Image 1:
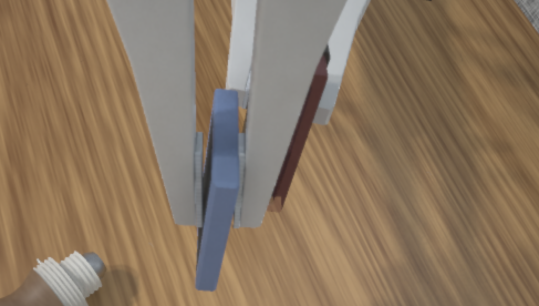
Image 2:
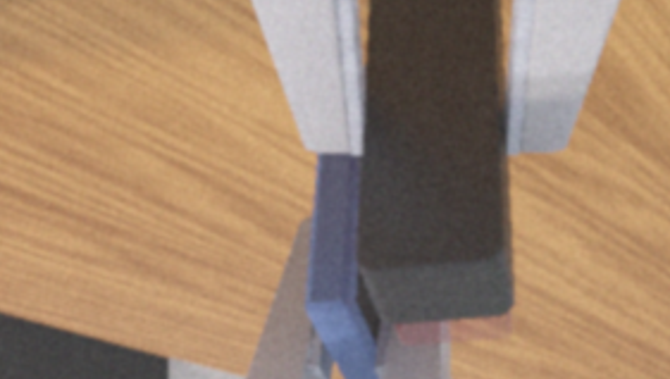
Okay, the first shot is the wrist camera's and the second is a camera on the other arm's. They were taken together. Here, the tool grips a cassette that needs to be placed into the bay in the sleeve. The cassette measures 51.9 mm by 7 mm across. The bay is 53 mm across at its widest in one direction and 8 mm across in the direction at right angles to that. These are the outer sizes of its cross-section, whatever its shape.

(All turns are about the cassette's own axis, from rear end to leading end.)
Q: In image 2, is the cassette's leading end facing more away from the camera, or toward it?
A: Toward
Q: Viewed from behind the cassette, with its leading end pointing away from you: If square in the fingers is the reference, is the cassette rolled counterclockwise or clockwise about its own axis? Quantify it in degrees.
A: Clockwise, 6 degrees
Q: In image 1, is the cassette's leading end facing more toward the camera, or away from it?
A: Away
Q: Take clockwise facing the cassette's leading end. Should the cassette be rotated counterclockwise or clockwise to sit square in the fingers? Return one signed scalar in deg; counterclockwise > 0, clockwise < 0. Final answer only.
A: -6
